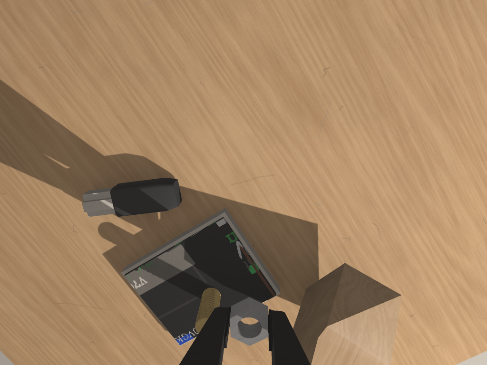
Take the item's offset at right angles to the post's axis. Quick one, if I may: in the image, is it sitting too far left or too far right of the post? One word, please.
right

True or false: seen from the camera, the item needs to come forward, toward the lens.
False
